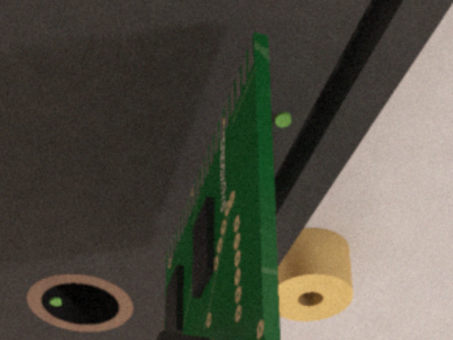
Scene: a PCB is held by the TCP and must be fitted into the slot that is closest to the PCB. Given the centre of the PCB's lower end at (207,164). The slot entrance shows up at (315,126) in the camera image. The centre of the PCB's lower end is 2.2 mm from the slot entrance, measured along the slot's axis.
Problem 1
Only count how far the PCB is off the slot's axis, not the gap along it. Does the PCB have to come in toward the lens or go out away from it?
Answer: in

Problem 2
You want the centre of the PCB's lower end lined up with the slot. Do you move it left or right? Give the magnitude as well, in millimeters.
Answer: right, 14 mm

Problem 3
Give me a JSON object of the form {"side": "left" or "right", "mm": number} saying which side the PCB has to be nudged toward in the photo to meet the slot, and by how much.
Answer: {"side": "right", "mm": 14}

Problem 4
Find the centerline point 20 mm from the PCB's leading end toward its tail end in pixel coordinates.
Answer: (207,296)

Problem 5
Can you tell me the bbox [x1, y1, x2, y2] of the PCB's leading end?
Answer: [166, 31, 267, 253]

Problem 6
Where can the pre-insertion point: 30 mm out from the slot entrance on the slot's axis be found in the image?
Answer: (329,336)

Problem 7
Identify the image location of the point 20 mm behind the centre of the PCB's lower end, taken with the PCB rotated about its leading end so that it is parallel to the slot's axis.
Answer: (207,296)

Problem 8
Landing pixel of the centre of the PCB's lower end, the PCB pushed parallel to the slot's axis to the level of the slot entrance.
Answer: (207,151)
